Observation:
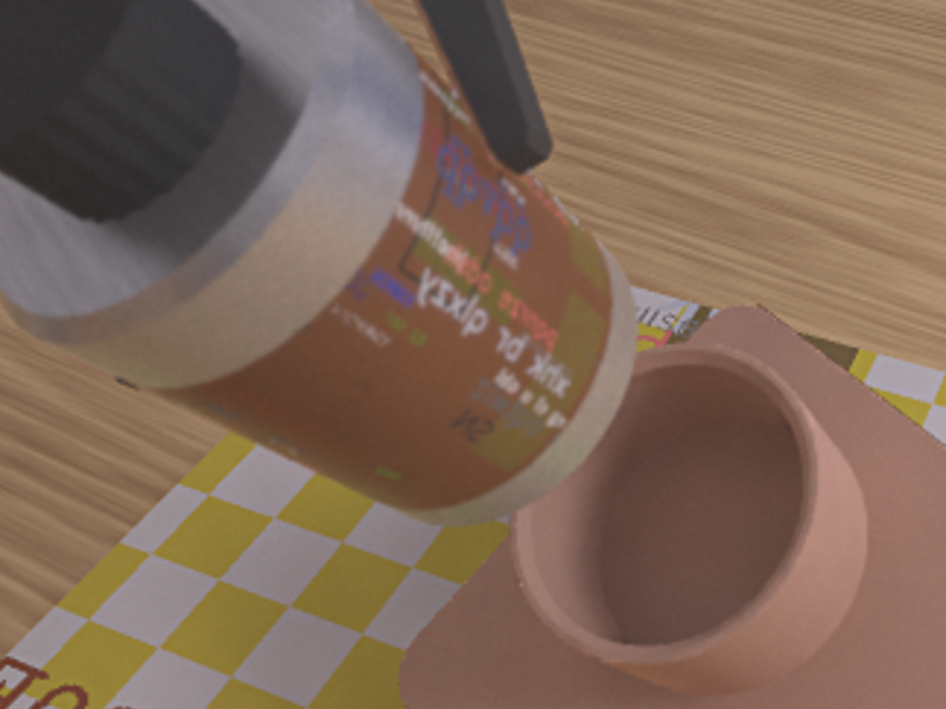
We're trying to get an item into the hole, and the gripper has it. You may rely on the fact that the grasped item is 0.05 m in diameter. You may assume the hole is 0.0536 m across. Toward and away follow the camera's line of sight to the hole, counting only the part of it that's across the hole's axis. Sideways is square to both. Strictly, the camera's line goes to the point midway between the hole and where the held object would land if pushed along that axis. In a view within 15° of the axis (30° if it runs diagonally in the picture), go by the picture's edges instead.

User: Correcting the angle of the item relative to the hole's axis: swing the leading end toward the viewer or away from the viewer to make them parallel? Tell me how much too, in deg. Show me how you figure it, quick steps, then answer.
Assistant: If it were straight, the item would be seen about 43° from end-on
It's seen about 46° from end-on
Its rear end leans 46 - 43 = 3° away from the viewer, so its leading end points toward the viewer
Answer: Away, 3°

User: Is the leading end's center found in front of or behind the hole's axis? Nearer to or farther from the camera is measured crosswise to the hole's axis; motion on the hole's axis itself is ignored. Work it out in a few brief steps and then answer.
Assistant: Leading end at (499,374), hole at (657,495)
Gap along the axis ≈ 38.1 mm
Pushed straight in, it lands at (615,464)
Its miss has a component of 51.6 px away from the viewer
Scale that way ≈ 4.61 px/mm
Offset = 51.6 / 4.61 = 11.2 mm
Answer: Behind
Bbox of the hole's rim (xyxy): [525, 359, 798, 643]
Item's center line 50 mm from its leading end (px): (232,181)
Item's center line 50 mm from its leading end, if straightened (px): (247,181)
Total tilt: 3°
